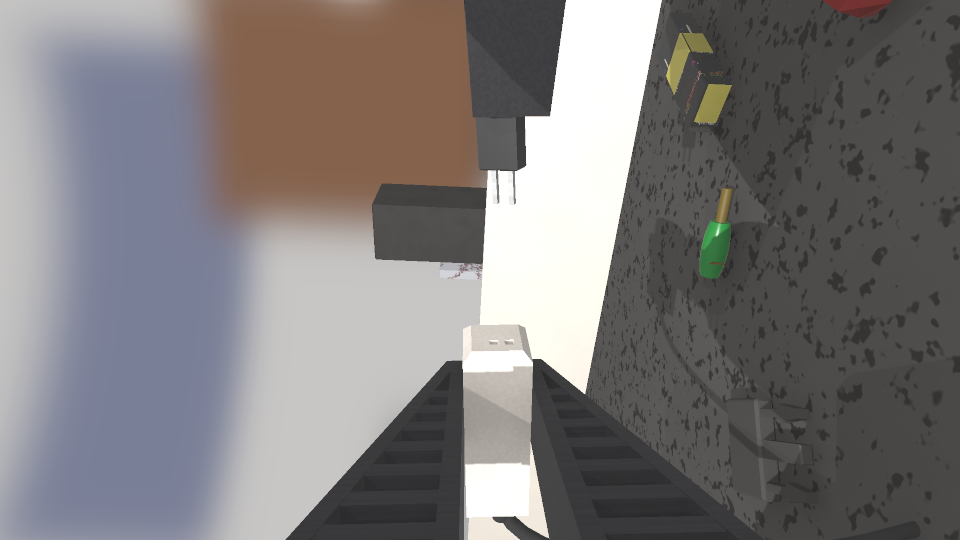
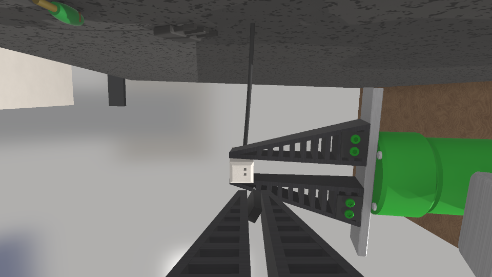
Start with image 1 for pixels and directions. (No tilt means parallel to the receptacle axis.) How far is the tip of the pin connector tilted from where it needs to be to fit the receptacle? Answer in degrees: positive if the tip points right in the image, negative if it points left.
+2.9°
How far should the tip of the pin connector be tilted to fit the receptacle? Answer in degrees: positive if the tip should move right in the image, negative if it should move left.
-2.9°
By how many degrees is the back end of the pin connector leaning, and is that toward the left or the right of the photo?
2.9°, toward the left.
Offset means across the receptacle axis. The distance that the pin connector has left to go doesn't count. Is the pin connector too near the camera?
Yes
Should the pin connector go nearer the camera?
No
